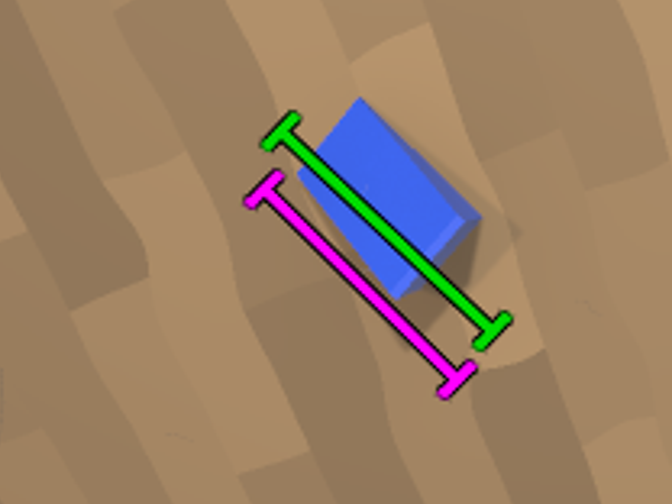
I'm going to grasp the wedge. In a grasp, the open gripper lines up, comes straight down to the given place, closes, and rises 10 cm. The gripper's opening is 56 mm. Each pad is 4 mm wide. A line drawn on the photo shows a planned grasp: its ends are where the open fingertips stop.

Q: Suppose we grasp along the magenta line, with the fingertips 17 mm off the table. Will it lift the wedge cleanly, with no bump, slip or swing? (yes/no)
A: no
